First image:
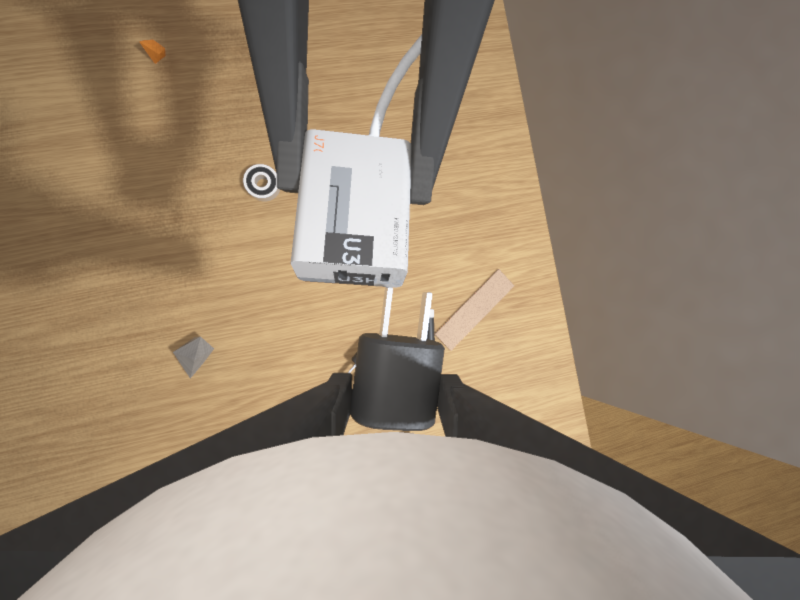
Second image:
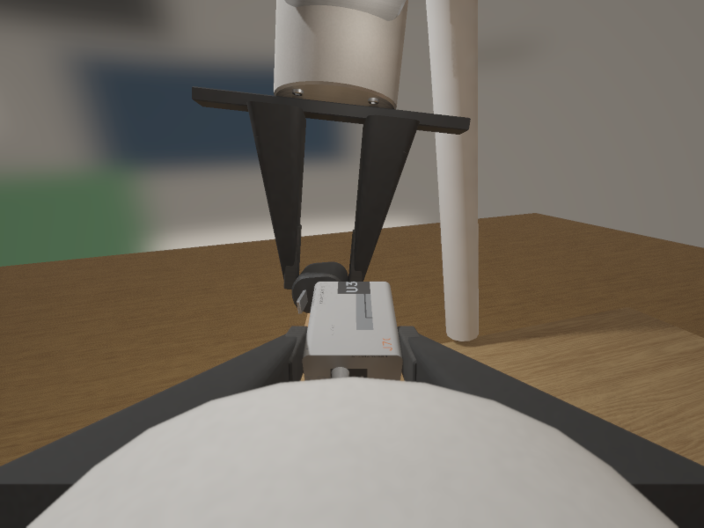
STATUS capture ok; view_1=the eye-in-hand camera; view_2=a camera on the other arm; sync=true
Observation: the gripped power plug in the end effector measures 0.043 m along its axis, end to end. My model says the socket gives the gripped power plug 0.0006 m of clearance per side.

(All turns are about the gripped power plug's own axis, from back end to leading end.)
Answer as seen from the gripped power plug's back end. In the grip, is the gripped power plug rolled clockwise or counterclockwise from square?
clockwise
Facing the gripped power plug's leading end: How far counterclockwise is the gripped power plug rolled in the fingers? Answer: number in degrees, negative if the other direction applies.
11
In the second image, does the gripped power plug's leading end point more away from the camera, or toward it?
toward
